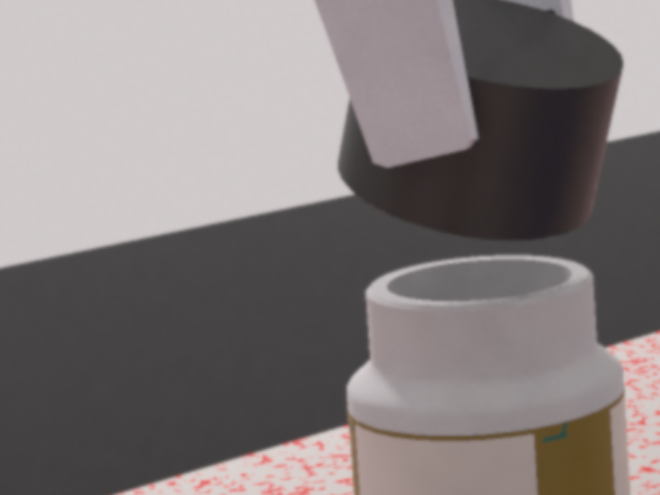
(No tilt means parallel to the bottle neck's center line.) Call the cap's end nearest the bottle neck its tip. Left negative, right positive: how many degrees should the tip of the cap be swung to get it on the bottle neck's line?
14°
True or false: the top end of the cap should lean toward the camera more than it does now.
False
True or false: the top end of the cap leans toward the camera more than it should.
True
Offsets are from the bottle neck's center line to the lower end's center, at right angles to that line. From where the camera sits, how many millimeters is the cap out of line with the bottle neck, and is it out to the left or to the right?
1.5 mm, to the left
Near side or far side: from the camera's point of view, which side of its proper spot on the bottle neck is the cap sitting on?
Near side
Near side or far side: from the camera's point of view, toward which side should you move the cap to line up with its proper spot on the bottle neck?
Far side
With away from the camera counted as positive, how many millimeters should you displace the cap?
2.8 mm
